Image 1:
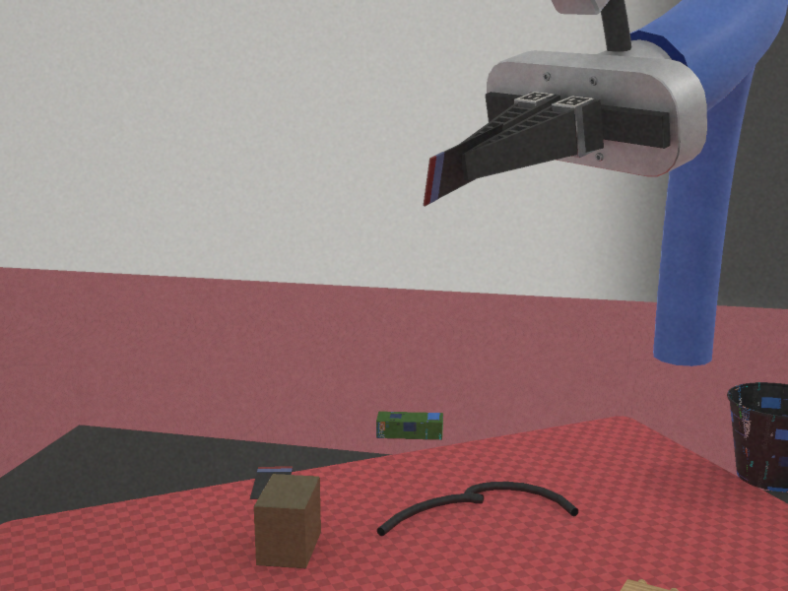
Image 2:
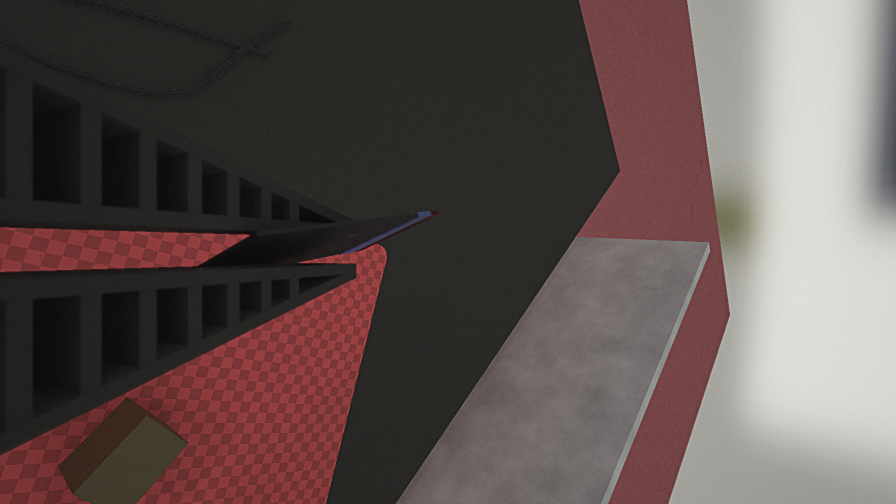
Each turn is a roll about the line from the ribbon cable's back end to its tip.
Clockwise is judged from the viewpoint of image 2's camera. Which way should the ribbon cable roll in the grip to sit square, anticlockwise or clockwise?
Clockwise
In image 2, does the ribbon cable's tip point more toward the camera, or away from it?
Away
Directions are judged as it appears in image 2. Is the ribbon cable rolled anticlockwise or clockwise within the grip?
Anticlockwise
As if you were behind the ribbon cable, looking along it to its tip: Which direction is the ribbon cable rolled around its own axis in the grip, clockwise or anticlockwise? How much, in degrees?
20° anticlockwise
